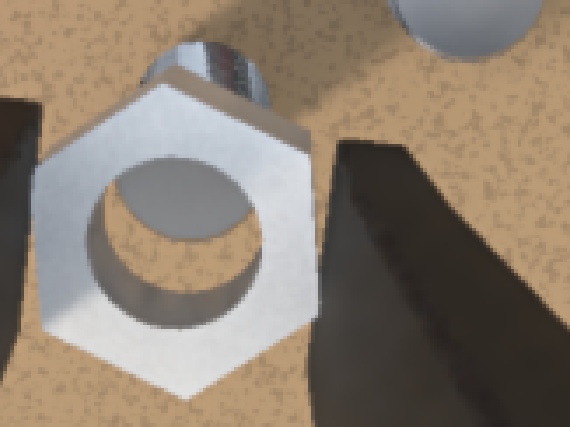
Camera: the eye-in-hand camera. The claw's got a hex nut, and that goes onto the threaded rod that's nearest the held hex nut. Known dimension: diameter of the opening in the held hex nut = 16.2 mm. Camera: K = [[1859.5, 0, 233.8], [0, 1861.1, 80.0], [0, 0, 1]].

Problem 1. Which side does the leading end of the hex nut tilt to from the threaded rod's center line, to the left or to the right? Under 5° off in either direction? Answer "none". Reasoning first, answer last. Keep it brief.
Leading end at (185, 211)
10 mm back along its center line: (177, 234)
If it were straight, that would be at (180, 237)
The difference has a component of 3.1 px to the left
At about 10.73 px/mm, that's 3.1 / 10.73 = 0.3 mm
Its back end leans asin(0.3 / 10) = 2° that way, so its leading end points to the right
Final answer: none

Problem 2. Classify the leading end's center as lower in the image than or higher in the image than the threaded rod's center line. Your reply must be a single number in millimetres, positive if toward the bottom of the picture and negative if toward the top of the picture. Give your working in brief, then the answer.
Leading end at (185, 211), threaded rod at (189, 167)
Gap along the axis ≈ 0.7 mm
Pushed straight on, it lands at (186, 210)
Its miss has a component of 43.1 px toward the bottom of the picture
Scale that way ≈ 9.91 px/mm
Offset = 43.1 / 9.91 = 4.3 mm
Final answer: 4.3

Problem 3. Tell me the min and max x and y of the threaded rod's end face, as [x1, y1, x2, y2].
[116, 94, 263, 238]

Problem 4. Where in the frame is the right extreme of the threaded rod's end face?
(263, 167)

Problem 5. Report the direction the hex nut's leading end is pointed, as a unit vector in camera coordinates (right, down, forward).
[0.05, -0.14, 0.99]

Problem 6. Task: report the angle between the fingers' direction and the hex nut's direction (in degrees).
4

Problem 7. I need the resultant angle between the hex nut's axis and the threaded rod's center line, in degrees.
2
